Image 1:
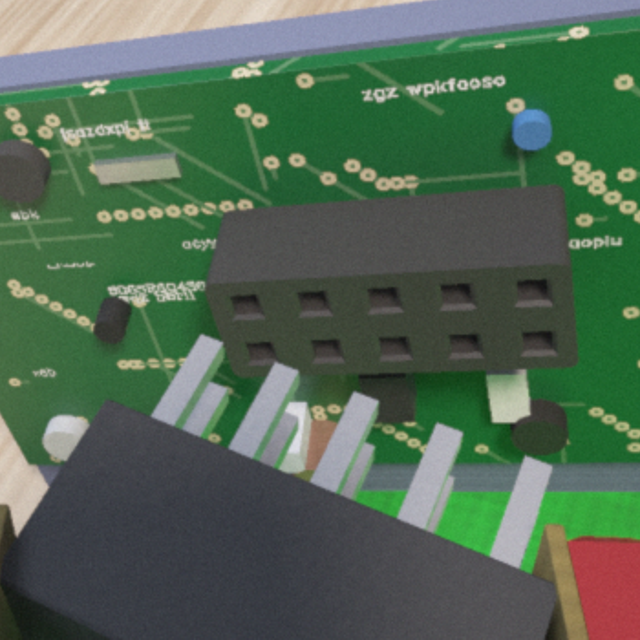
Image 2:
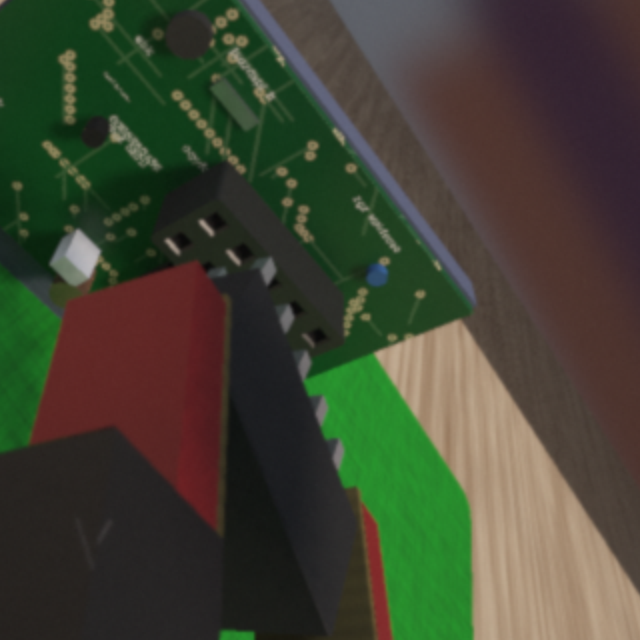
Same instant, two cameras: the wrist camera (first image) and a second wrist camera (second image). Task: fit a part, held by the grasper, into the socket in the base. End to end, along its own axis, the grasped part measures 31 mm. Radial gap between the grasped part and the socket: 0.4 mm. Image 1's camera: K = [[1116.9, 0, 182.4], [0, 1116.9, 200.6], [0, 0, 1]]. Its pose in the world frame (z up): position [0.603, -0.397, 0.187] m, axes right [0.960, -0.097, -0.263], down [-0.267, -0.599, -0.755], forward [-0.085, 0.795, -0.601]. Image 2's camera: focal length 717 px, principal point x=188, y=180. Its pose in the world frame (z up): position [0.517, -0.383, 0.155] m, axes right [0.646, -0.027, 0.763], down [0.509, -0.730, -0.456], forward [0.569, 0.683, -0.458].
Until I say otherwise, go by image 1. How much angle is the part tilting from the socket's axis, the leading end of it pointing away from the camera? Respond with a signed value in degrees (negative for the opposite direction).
-6

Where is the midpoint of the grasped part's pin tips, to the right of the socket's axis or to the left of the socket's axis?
left

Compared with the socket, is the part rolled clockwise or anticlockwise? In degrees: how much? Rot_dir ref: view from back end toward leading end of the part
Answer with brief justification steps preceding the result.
Across its leading end, its midline runs from x=204, y=365 to x=543, y=495
Matched to the socket, that would run from x=210, y=387 to x=545, y=472
So it's rolled about 13° clockwise
=> clockwise, 13°

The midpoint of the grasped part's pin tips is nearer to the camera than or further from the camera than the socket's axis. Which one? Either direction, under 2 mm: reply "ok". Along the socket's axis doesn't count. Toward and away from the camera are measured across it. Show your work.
Image 1: leading end at x=364, y=426, socket at x=388, y=325
Image 2: leading end at x=277, y=360, socket at x=250, y=291
Let g be the gap along the axis, d the offset away from image 1's camera, and s the offset to the right in image 1
s ≈ -1.6 mm
In image 1 it looks 9.8 mm out along the axis: 0.73 g + 0.68 d + 0.01 s = 9.8
In image 2 it looks 5.8 mm across the axis (right is positive): -0.86 d + 0.51 s = 5.8
Solving: g = 20.6 mm, d = -7.7 mm
=> nearer
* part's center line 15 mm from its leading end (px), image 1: x=301, y=560
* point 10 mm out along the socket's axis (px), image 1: x=383, y=393
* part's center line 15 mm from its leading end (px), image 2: x=249, y=418
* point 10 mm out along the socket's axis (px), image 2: x=244, y=330
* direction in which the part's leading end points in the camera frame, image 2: [0.38, -0.32, 0.87]
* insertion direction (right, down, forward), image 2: [0.17, -0.55, 0.82]
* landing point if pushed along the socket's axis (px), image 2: x=285, y=275
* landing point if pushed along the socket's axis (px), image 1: x=377, y=276

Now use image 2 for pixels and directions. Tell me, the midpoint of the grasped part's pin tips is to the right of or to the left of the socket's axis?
right
